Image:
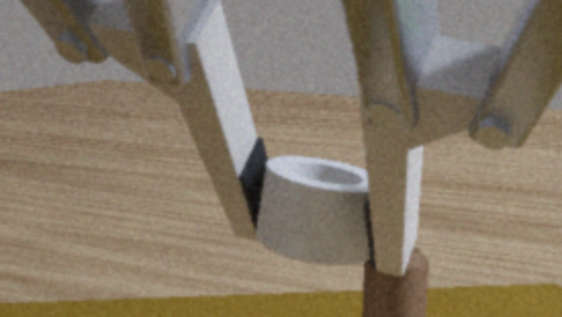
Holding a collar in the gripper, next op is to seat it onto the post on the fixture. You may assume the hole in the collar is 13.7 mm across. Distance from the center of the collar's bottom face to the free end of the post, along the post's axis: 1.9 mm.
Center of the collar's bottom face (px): x=313, y=245
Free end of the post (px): x=397, y=249
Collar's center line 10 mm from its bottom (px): x=323, y=193
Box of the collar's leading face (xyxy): [256, 225, 370, 266]
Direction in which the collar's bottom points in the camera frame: [-0.18, 0.89, 0.42]
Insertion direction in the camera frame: [-0.02, 0.92, 0.38]
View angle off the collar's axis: 72°
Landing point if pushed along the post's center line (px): x=313, y=255
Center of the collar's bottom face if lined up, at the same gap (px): x=397, y=239
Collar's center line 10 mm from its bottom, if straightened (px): x=314, y=191
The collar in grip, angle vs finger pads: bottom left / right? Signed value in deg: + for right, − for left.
-2
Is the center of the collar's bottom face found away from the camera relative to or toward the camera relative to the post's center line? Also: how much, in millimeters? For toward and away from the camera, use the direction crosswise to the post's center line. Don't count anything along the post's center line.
Toward, 5.3 mm
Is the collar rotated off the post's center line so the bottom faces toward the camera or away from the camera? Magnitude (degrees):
Away, 3°
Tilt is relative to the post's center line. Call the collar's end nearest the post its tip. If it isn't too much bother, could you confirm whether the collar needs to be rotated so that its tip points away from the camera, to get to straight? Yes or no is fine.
No
